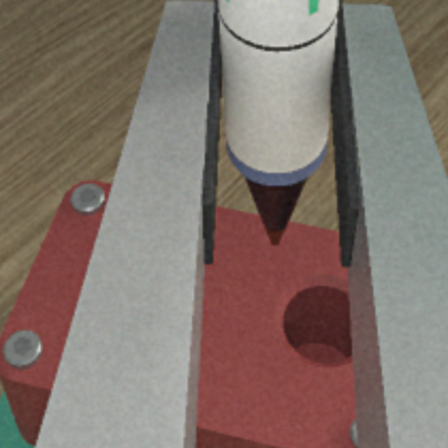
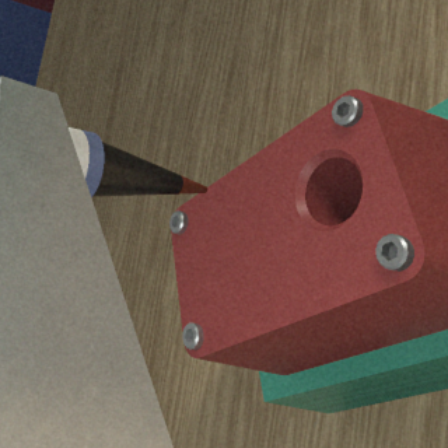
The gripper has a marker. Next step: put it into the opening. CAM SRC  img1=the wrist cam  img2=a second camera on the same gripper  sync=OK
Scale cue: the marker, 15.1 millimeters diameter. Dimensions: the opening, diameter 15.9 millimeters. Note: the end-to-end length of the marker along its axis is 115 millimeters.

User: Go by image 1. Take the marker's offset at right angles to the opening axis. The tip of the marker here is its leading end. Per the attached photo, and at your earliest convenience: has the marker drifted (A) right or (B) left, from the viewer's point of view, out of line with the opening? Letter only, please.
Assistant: B
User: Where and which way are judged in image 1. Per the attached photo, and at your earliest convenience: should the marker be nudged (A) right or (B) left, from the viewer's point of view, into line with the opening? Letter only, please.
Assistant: A
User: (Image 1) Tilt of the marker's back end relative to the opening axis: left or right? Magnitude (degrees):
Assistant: 0.8° left
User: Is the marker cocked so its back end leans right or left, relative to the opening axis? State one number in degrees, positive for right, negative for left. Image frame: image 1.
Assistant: -0.8
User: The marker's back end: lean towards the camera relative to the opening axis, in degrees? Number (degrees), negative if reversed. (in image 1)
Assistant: 4.4
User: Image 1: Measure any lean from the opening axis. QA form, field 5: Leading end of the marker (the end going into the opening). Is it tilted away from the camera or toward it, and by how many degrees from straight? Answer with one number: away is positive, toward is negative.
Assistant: 4.4°
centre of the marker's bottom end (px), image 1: (275, 241)
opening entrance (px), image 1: (324, 319)
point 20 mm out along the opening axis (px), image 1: (331, 262)
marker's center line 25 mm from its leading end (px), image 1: (276, 162)
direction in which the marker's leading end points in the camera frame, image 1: [0.02, 0.68, 0.73]
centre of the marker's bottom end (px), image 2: (205, 189)
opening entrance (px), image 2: (327, 189)
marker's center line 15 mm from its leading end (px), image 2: (148, 178)
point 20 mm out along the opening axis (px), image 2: (253, 168)
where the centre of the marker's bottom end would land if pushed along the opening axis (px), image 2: (296, 214)
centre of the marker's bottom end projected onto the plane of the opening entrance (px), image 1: (271, 316)
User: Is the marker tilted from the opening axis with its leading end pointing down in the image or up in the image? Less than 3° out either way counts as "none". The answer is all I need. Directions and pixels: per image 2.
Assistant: up
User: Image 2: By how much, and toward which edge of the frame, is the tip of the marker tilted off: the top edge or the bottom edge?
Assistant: 3.7° toward the top edge
